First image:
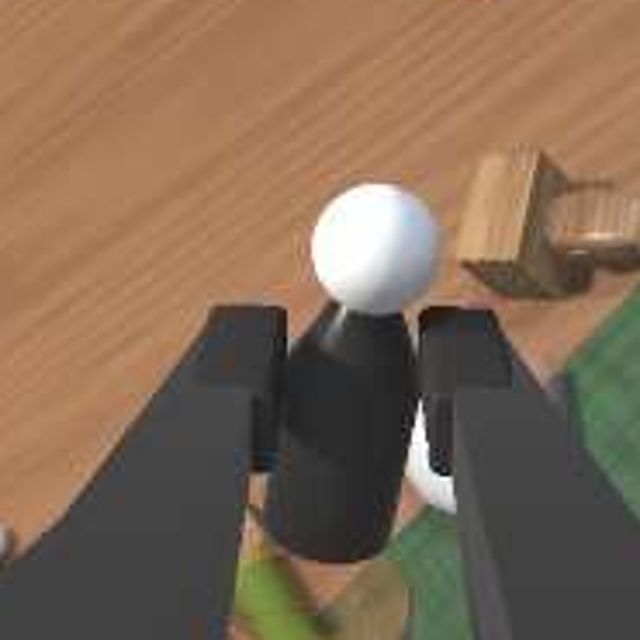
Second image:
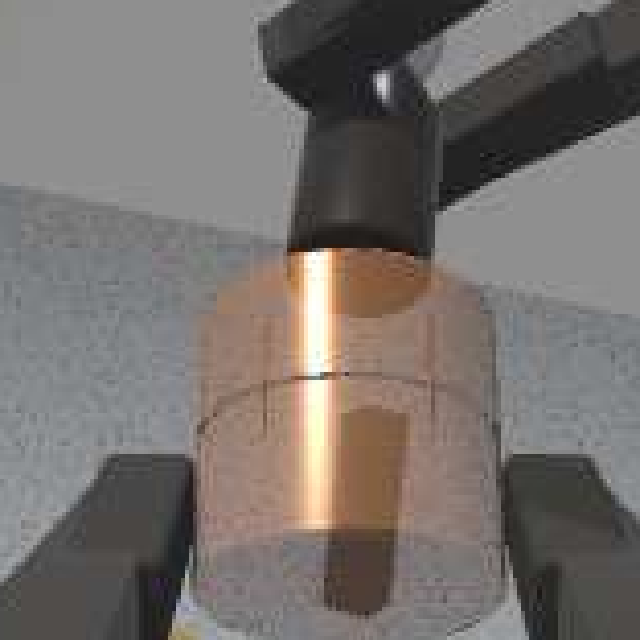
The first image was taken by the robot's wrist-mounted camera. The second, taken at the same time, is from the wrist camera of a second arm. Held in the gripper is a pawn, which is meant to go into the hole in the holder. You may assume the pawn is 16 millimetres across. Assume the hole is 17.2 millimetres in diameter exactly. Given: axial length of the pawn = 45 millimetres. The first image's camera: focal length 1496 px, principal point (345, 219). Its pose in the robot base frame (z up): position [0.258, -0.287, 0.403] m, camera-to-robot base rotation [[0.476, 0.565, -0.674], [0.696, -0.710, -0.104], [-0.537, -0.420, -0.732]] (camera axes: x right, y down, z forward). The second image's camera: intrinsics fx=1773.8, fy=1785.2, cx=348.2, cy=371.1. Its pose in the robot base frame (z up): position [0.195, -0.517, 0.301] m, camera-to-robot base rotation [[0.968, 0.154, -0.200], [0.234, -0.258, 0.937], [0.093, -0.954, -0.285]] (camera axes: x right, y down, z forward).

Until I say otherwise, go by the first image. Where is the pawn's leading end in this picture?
(326, 524)

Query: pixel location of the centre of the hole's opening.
(289, 598)

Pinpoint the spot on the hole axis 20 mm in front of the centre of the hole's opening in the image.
(283, 461)

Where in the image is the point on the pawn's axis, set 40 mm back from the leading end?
(381, 228)

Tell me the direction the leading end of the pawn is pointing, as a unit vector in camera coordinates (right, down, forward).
[-0.15, 0.89, 0.42]

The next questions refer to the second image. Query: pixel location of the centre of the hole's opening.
(348, 325)

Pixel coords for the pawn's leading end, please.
(357, 274)

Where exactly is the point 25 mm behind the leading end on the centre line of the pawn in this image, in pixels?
(377, 109)

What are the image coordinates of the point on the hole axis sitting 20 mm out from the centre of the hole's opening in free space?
(348, 165)

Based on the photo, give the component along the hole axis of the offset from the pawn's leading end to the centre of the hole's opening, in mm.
9.3 mm

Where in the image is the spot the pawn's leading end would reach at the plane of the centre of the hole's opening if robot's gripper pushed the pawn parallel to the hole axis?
(357, 349)

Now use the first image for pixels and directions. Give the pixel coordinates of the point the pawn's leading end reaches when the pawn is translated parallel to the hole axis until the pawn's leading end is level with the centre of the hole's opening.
(328, 586)

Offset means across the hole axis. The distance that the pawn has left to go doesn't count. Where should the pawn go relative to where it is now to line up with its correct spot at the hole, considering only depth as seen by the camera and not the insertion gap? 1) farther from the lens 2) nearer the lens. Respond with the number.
2

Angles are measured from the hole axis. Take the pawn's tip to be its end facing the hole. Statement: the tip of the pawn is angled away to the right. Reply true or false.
false

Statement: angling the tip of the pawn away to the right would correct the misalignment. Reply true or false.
true

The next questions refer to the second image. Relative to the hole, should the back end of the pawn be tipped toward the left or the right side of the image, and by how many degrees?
Toward the left side, 6 degrees

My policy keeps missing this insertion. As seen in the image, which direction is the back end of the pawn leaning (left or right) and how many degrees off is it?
Right, 6 degrees

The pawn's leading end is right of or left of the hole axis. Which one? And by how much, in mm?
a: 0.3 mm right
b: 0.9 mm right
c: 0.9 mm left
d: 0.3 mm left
b

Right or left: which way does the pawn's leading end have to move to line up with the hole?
Left
